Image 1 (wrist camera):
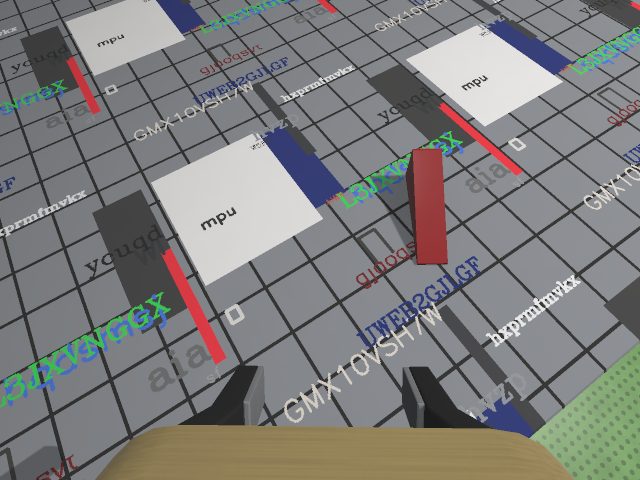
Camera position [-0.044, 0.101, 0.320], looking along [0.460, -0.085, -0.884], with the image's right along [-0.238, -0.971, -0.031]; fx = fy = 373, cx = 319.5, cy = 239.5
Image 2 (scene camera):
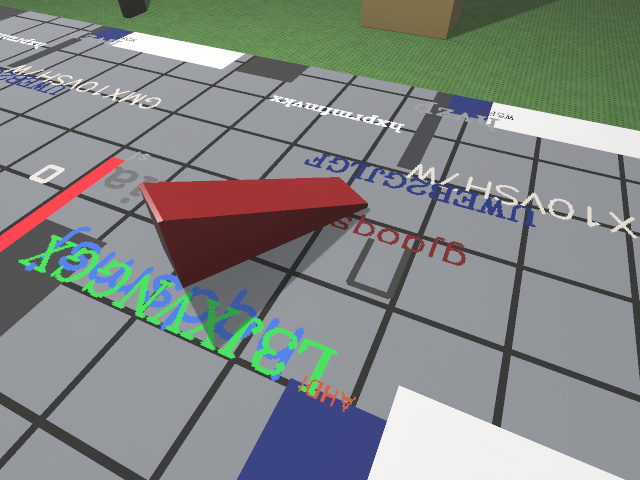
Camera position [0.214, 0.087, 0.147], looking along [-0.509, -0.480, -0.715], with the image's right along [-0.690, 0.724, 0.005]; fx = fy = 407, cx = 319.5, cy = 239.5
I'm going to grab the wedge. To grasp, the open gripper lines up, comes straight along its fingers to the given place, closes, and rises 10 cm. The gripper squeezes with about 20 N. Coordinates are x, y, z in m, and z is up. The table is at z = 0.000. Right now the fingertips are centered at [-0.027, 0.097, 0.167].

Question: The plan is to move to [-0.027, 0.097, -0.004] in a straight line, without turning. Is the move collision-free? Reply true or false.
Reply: false
